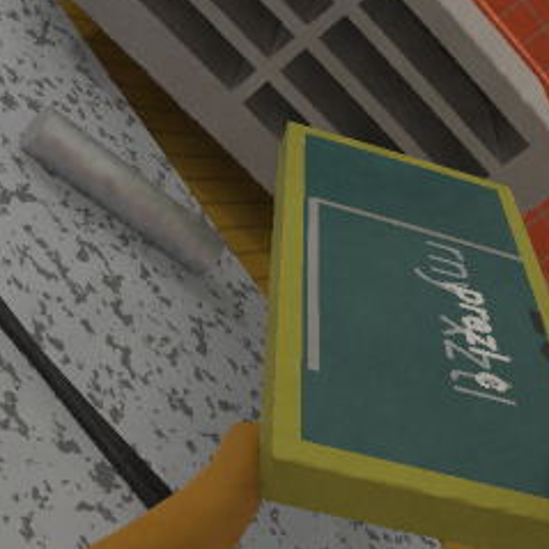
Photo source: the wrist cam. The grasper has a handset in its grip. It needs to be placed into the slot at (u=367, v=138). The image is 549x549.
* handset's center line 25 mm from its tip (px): [403, 212]
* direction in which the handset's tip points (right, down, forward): [-0.08, -0.59, 0.80]
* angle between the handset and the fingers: 19 deg
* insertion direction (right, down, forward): [-0.02, -0.59, 0.81]
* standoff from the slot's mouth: 20.4 mm
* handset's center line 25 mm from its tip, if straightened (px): [396, 211]
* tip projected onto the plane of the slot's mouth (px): [395, 137]
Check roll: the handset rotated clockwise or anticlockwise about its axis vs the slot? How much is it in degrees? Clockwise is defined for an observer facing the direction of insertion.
30 deg anticlockwise
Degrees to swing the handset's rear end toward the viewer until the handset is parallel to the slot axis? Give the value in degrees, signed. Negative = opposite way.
0
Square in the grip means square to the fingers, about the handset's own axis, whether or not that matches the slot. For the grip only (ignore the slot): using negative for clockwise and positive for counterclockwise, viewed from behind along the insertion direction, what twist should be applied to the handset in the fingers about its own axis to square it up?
20°
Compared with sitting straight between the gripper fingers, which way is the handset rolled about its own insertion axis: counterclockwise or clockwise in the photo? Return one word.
clockwise
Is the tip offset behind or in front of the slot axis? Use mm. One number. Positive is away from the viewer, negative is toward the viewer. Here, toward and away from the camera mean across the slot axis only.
-0.3
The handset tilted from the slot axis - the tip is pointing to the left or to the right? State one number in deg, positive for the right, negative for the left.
-3
